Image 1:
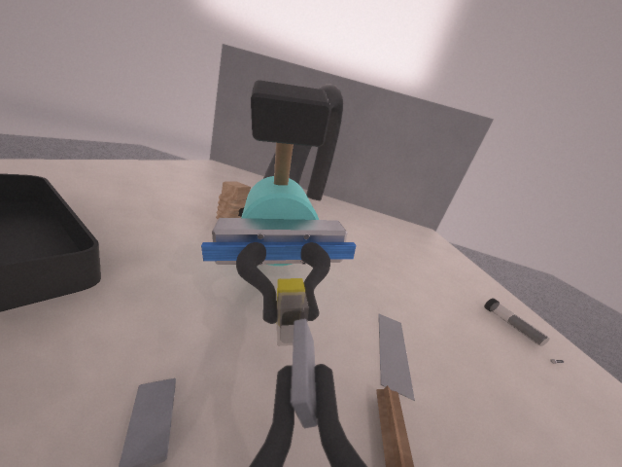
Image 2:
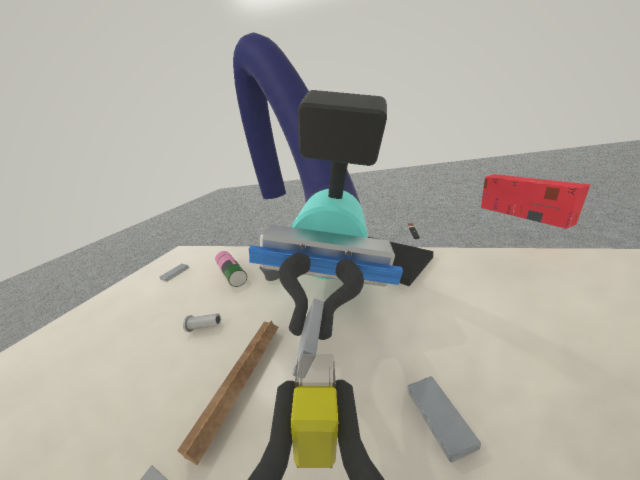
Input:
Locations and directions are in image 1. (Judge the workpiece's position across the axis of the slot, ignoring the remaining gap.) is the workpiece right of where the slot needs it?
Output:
yes

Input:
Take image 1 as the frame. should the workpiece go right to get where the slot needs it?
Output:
no

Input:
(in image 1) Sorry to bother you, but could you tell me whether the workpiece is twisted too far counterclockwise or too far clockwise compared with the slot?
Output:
Counterclockwise

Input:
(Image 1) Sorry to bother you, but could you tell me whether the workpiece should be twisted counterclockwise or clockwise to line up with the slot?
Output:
Clockwise

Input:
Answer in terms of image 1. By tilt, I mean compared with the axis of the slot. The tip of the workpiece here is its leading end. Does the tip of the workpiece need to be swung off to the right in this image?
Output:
No.

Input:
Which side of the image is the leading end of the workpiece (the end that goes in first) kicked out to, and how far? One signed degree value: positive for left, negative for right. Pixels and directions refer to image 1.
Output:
-7°

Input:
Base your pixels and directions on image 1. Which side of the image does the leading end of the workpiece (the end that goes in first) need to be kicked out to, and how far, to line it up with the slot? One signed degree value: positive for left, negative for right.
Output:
7°

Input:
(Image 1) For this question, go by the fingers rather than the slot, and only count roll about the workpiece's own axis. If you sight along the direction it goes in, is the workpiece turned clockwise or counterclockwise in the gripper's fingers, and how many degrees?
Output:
Counterclockwise, 13 degrees
